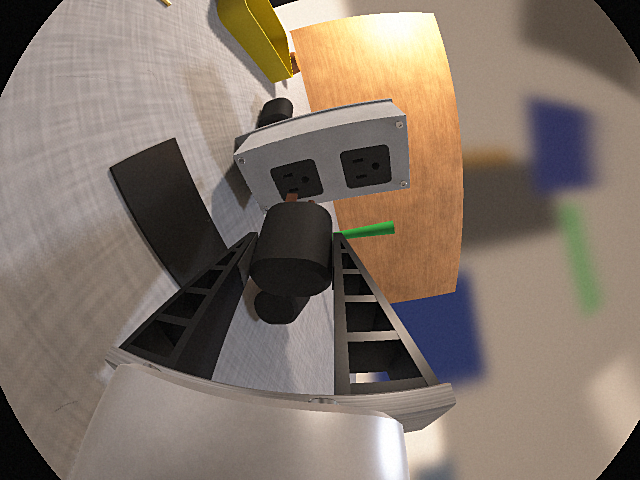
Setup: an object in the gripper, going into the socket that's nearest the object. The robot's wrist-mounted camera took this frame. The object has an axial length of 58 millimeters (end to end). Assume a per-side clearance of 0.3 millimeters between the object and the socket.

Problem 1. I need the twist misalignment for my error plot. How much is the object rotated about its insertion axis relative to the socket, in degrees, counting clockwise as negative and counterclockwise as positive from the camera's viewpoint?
-14°

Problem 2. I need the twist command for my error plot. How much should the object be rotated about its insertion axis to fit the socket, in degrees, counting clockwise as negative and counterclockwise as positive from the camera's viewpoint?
14°

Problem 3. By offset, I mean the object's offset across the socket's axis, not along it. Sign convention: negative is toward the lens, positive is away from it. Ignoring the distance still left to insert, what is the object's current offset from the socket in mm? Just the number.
-2

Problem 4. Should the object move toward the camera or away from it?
away

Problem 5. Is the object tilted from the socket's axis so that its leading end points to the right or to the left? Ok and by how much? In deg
0 degrees

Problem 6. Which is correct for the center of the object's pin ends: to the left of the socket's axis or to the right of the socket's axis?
Right

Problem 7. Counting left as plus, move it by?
6 mm
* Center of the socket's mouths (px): (297, 181)
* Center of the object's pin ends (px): (301, 202)
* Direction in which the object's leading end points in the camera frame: [0.01, -0.73, 0.68]
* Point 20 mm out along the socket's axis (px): (293, 198)
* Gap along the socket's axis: 2.5 cm
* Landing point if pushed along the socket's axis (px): (305, 181)
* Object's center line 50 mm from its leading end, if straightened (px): (291, 268)
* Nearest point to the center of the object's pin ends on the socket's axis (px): (292, 202)
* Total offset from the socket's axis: 0.6 cm
